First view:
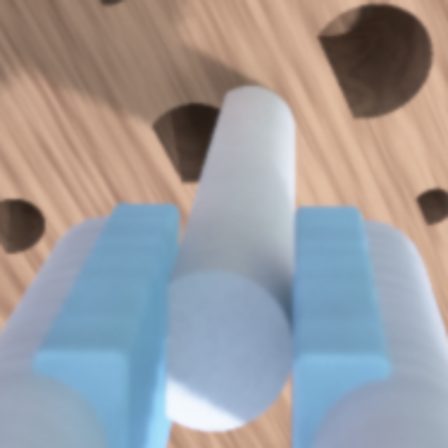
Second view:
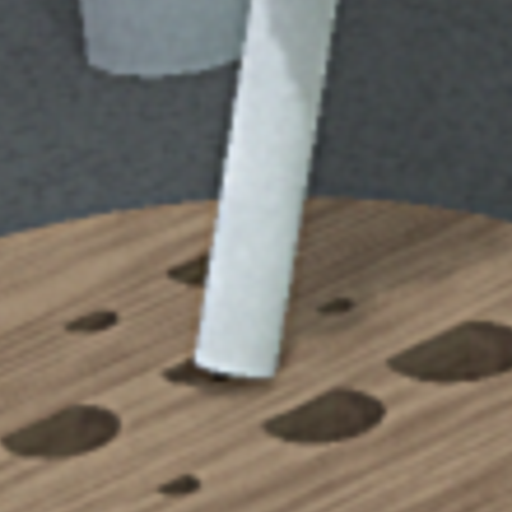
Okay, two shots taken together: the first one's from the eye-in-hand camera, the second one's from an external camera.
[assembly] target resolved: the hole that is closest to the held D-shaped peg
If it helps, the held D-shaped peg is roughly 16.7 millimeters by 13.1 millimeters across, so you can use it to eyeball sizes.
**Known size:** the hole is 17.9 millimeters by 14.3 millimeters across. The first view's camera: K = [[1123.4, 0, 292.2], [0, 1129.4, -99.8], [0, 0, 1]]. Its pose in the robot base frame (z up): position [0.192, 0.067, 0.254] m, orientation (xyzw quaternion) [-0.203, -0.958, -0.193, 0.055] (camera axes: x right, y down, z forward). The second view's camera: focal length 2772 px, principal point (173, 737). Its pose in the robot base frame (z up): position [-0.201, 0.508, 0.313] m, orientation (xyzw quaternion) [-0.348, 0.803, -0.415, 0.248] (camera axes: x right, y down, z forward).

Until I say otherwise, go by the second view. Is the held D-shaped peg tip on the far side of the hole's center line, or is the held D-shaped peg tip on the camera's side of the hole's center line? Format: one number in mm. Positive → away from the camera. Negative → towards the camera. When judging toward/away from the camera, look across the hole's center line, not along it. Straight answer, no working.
-9
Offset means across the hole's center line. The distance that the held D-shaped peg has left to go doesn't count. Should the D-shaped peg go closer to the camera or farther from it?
Farther
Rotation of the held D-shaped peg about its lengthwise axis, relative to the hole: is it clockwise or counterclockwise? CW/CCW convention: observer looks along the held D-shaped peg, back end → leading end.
clockwise
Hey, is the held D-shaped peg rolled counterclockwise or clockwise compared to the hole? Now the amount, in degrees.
24° clockwise
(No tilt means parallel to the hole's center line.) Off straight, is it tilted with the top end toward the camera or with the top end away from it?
Top away
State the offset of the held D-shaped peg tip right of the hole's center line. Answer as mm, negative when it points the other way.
7
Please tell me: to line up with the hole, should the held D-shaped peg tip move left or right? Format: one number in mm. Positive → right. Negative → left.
-7
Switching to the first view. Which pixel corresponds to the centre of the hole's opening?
(192, 143)
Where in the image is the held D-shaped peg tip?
(250, 129)
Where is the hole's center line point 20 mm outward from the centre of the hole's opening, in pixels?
(204, 206)
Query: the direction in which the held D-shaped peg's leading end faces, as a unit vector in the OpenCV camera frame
[0.00, -0.03, 1.00]
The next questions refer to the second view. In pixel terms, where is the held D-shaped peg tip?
(234, 367)
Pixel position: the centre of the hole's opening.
(202, 366)
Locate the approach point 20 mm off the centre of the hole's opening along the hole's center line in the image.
(191, 278)
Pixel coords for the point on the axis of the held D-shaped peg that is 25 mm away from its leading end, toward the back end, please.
(254, 247)
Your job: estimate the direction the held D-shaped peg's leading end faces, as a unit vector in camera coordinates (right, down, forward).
[-0.15, 0.95, 0.28]
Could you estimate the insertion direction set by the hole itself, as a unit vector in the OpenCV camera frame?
[0.11, 0.84, 0.53]
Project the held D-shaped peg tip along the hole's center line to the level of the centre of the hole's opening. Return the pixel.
(236, 382)
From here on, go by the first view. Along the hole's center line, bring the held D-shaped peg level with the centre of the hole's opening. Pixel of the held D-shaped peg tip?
(248, 120)
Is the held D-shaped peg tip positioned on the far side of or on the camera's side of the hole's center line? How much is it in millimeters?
2 mm to the camera's side
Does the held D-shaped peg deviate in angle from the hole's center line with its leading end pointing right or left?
right
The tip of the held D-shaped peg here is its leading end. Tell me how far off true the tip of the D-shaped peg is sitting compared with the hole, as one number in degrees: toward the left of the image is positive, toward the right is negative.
-7°
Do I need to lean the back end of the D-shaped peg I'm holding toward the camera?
No.
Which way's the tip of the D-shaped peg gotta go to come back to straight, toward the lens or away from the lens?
Toward
